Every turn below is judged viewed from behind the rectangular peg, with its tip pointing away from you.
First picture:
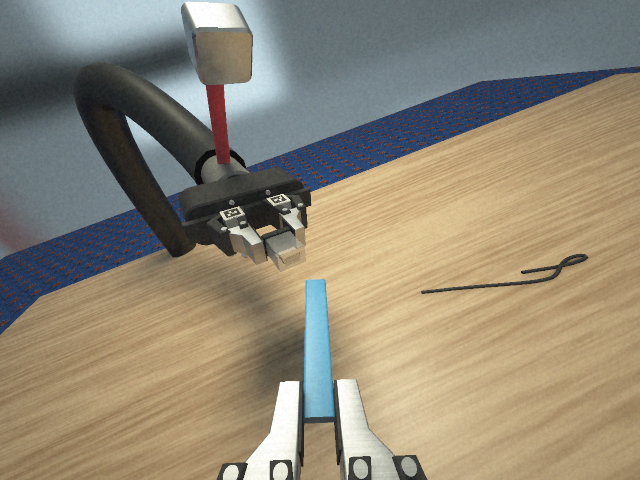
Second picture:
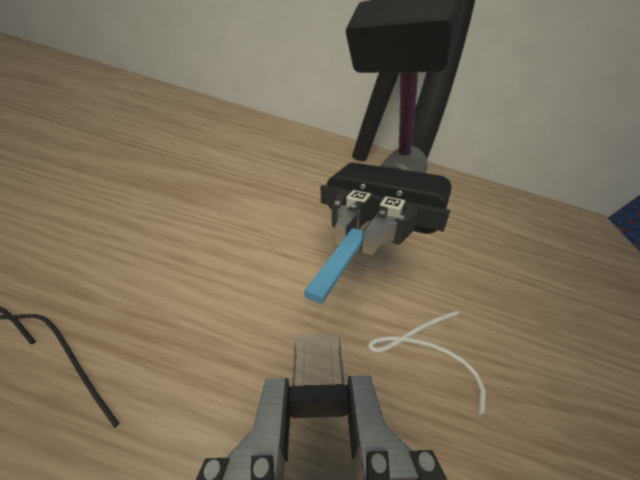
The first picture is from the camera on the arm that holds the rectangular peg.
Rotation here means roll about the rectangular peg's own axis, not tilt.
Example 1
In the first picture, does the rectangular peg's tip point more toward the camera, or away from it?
Away
